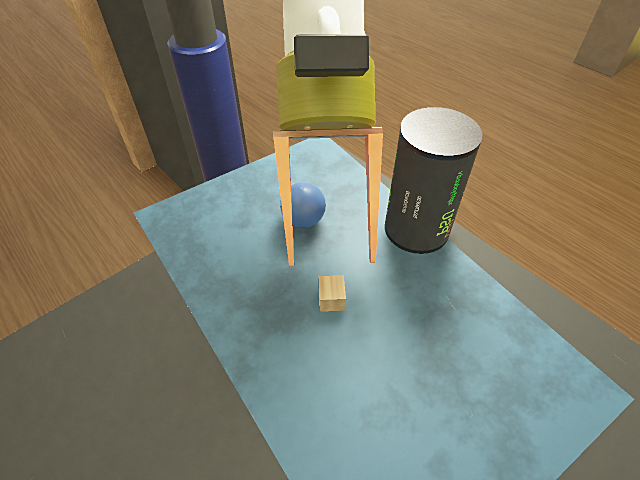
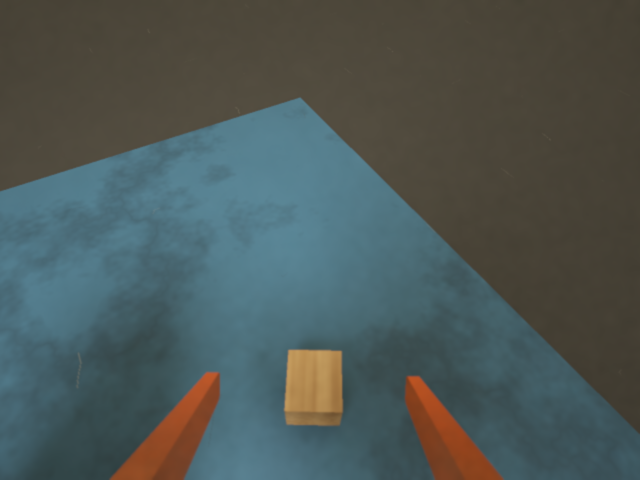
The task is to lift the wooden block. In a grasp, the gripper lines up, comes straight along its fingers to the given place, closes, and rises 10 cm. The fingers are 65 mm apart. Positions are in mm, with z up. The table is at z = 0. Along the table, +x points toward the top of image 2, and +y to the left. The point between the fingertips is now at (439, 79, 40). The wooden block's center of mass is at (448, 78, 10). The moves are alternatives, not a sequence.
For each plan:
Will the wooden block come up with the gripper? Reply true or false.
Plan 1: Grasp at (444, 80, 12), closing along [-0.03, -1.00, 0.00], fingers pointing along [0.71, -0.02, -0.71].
true
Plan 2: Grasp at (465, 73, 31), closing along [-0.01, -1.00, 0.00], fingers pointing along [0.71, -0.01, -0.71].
false
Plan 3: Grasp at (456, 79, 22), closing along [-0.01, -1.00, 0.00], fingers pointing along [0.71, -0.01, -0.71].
false
